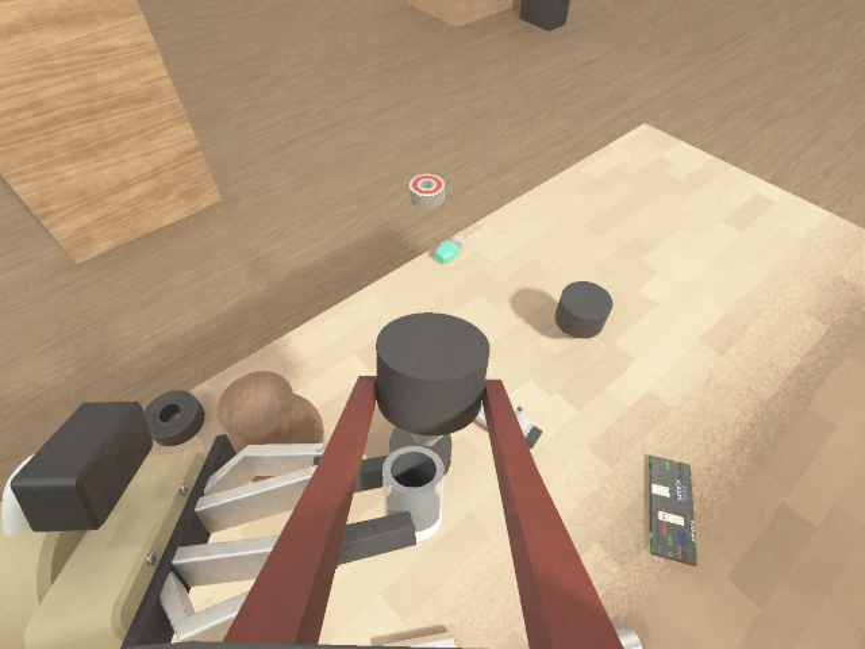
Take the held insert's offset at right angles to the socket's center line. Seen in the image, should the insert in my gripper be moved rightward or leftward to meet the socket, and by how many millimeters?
Leftward, 5 mm

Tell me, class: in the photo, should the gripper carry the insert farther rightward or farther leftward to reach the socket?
It should carry it farther leftward.

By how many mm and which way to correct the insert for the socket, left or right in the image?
5 mm left

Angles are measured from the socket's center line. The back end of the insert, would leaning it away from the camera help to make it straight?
Yes

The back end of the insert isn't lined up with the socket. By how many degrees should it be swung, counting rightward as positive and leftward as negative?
-2°

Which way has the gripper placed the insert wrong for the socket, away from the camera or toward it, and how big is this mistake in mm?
Away from the camera, 5 mm.
